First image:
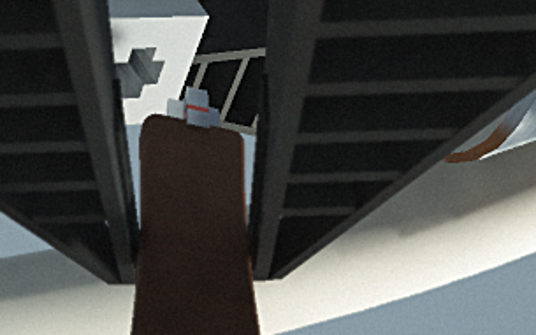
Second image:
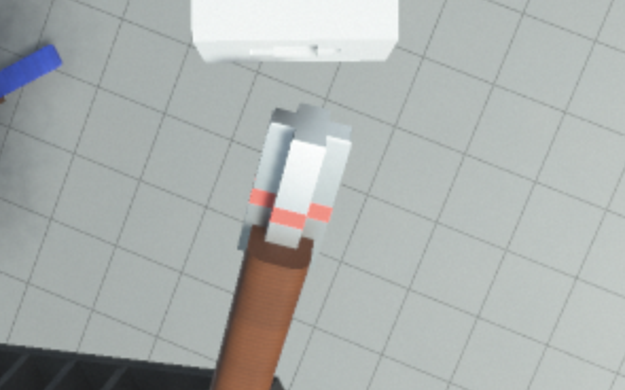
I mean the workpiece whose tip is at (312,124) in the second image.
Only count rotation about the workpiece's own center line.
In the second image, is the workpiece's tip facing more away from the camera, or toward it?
Toward
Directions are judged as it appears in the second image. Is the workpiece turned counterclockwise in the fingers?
Yes
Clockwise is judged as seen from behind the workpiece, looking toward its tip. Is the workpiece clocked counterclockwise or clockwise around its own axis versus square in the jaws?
Clockwise
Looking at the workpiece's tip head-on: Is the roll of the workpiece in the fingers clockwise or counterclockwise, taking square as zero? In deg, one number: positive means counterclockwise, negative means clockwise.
15
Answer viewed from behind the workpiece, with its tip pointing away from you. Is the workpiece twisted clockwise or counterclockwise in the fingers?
Clockwise
